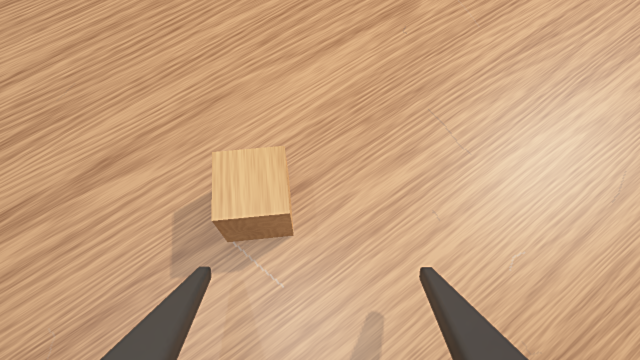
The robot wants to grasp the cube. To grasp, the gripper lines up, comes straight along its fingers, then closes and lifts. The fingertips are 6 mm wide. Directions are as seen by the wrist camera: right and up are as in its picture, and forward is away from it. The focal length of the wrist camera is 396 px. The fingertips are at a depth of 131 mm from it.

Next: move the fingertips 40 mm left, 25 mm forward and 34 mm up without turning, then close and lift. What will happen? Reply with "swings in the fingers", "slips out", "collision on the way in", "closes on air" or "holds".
holds
